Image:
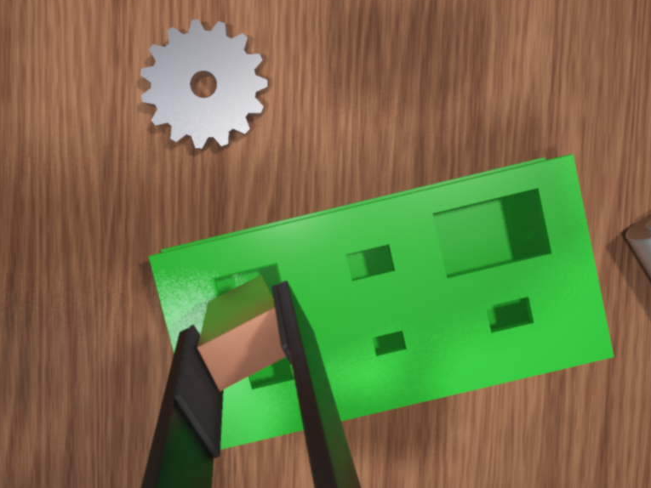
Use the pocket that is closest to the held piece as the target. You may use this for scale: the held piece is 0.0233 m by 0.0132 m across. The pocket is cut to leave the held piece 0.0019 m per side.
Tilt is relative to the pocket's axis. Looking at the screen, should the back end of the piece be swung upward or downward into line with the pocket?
downward
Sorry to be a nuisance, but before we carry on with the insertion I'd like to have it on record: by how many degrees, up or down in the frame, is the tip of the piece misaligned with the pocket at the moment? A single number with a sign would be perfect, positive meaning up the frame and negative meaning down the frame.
-2.5°
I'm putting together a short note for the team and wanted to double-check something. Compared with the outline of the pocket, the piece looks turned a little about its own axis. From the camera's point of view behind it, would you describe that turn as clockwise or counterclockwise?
Counterclockwise
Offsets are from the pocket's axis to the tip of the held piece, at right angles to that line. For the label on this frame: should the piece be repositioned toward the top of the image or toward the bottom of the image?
Top
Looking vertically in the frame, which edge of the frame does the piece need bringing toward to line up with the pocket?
The top edge
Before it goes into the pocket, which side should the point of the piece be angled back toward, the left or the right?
It should be angled back toward the right.
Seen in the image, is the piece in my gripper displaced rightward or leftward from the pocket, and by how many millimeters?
Leftward, 1.7 mm
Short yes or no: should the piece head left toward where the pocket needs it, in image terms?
No
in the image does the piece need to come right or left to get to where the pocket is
right
